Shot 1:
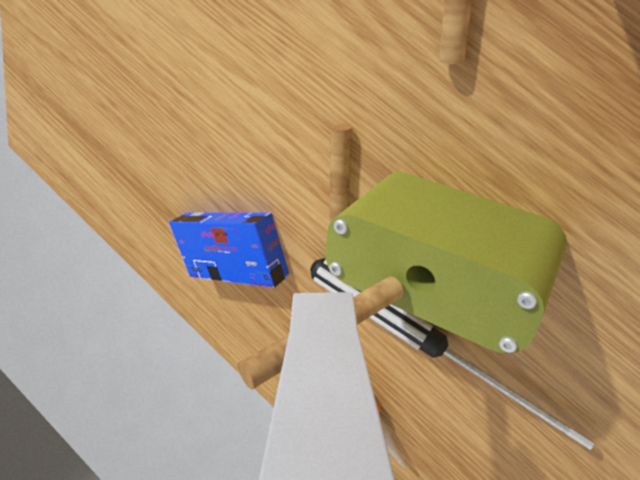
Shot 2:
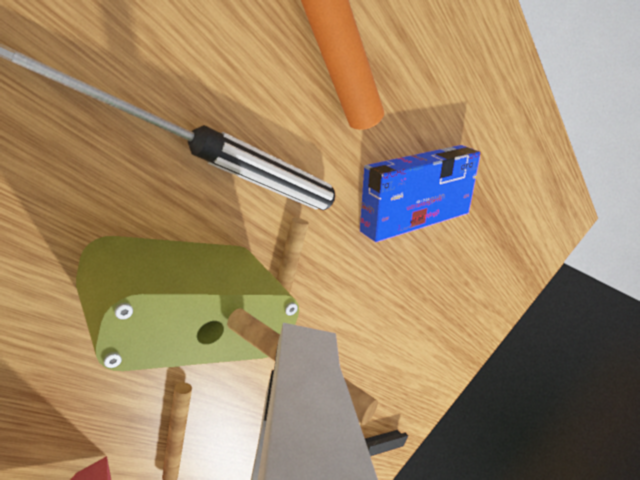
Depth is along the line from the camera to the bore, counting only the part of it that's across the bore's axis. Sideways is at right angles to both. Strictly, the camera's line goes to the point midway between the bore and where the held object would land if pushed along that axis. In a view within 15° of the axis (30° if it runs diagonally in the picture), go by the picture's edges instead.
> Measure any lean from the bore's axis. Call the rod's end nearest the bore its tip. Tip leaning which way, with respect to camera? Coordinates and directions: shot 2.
Toward the camera.
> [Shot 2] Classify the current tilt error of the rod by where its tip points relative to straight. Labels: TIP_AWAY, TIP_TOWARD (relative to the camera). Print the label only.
TIP_TOWARD
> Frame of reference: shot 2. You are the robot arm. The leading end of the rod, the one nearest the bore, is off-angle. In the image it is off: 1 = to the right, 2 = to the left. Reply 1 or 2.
2
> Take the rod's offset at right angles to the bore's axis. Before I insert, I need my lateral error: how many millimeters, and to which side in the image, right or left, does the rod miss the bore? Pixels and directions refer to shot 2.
9.9 mm, right
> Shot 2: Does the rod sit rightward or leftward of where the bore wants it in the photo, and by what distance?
Rightward, 9.9 mm
